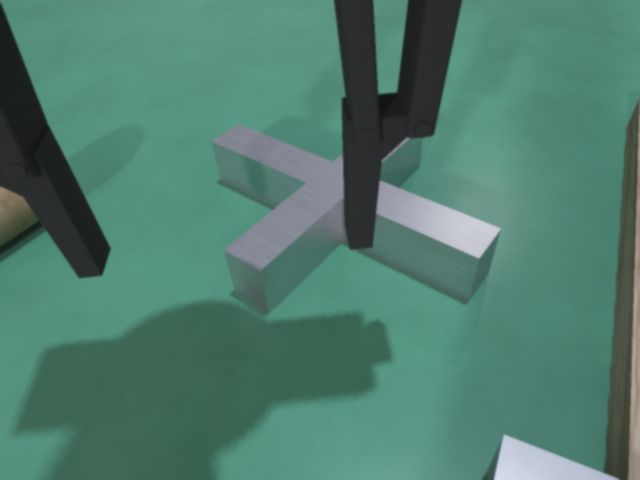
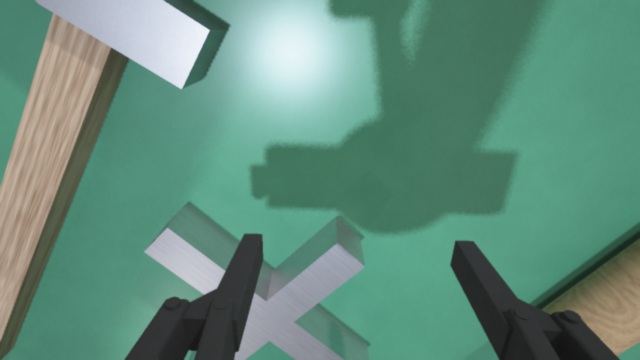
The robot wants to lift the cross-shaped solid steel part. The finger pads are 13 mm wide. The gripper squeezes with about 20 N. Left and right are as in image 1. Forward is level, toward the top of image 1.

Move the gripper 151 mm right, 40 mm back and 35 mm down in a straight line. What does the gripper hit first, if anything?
Nothing
